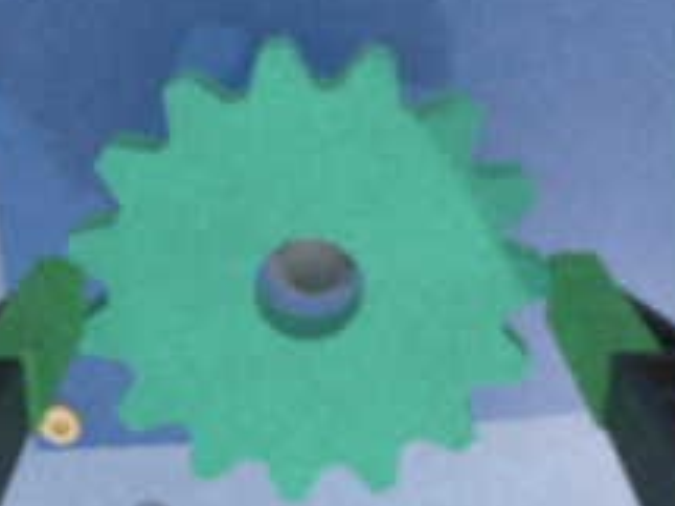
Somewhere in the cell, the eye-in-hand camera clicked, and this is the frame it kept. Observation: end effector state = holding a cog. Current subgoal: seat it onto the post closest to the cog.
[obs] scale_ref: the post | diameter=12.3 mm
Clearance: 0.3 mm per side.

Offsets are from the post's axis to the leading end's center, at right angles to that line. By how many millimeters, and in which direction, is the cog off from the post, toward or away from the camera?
1.6 mm toward the camera
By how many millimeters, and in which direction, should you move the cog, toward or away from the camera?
1.6 mm away from the camera
